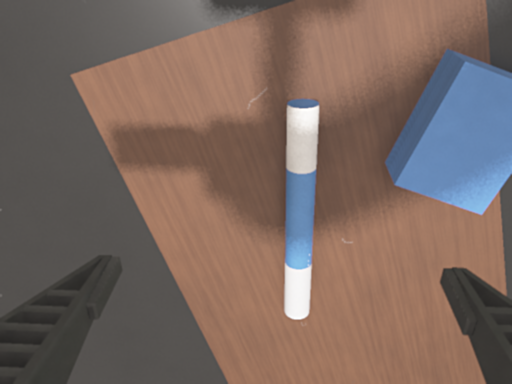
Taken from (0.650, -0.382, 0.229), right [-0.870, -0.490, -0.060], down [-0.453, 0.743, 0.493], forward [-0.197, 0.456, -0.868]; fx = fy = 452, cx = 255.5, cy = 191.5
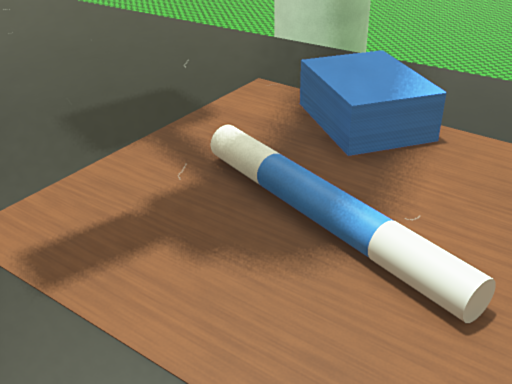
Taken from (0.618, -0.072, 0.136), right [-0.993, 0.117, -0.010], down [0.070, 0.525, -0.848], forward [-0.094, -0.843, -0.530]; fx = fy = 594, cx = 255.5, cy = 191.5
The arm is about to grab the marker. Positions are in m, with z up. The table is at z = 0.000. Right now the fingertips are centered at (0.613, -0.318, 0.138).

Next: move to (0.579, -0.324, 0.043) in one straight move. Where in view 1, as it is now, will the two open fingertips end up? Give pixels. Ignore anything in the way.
(264, 152) and (447, 156)

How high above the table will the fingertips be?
0.043 m

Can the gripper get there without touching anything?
Yes.
